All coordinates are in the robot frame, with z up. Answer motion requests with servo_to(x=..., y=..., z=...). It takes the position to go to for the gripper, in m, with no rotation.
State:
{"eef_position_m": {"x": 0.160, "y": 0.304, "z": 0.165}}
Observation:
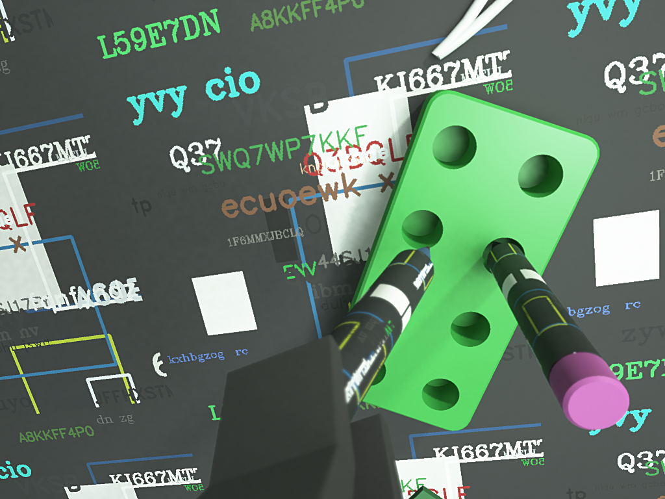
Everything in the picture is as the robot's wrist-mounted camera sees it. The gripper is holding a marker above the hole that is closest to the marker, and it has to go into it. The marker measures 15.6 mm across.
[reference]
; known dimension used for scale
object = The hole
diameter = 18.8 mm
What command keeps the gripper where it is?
servo_to(x=0.160, y=0.304, z=0.165)
